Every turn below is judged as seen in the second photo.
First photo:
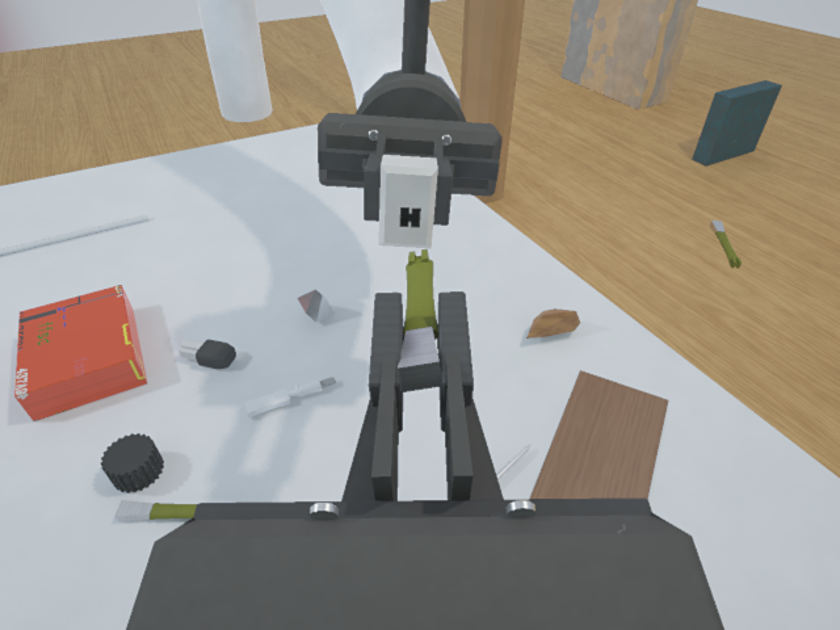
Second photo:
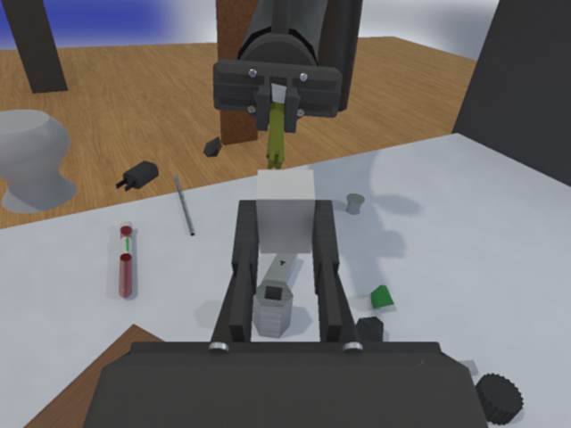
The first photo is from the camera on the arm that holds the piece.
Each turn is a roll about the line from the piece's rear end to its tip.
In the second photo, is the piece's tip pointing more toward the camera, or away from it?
Toward
